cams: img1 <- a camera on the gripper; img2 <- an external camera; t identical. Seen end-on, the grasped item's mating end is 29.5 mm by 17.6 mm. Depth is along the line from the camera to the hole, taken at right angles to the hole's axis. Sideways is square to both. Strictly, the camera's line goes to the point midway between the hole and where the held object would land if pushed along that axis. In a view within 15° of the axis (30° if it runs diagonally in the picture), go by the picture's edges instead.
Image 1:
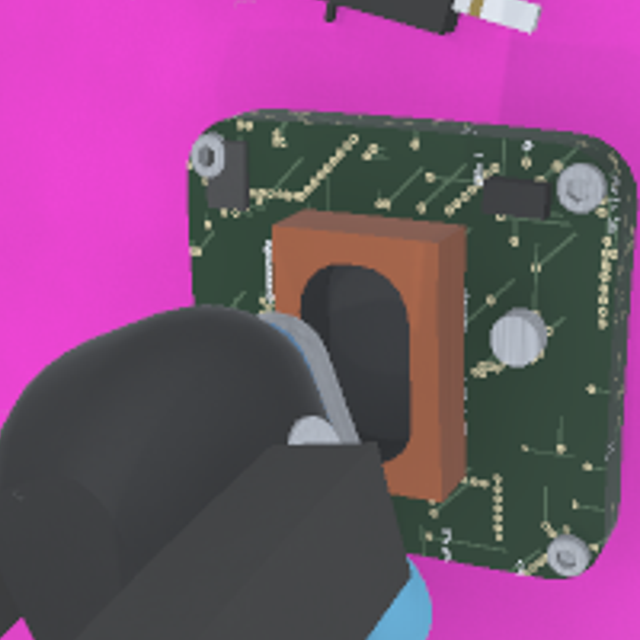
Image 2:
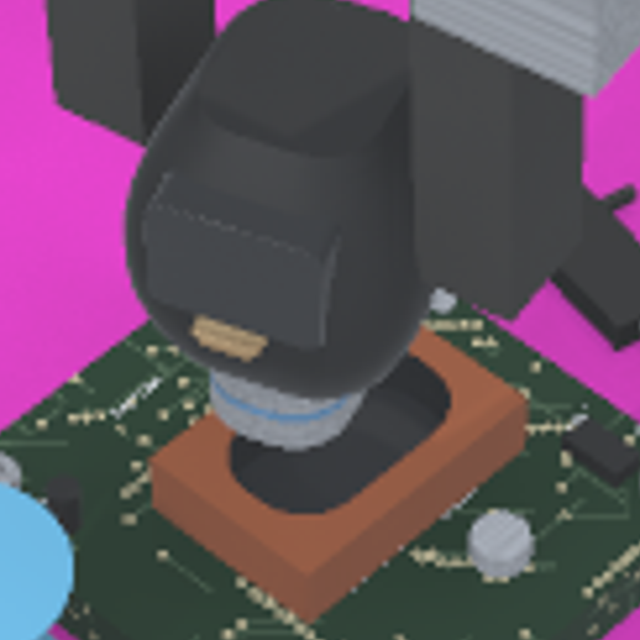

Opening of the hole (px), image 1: [355, 366]
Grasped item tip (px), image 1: [297, 416]
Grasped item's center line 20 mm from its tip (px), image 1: [216, 479]
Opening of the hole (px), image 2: [339, 428]
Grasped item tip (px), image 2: [307, 361]
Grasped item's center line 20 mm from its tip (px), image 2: [308, 245]
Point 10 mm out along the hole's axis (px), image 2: [339, 373]
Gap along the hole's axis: 12 mm
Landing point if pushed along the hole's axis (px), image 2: [308, 428]
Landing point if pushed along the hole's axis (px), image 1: [339, 381]
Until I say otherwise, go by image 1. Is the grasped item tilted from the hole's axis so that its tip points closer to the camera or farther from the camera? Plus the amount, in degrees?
1° farther
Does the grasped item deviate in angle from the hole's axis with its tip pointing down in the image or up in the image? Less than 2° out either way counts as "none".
none
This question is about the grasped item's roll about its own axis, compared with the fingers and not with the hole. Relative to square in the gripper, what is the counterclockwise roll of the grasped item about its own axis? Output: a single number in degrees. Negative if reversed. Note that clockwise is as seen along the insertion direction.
10
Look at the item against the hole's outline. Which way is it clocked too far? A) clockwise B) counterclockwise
B
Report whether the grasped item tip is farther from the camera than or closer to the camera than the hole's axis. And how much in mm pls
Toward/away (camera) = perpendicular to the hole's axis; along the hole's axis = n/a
4 mm farther
